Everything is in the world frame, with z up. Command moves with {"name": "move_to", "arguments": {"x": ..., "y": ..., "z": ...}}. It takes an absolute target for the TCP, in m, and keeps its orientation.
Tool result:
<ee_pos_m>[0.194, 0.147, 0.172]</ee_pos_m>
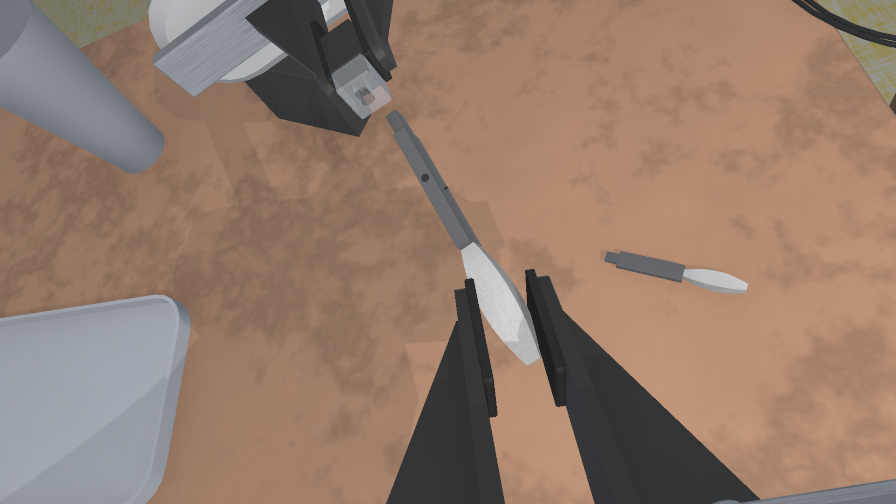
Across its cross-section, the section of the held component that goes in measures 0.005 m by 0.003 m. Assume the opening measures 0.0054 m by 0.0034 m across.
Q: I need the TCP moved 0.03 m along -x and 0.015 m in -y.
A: {"name": "move_to", "arguments": {"x": 0.164, "y": 0.132, "z": 0.172}}
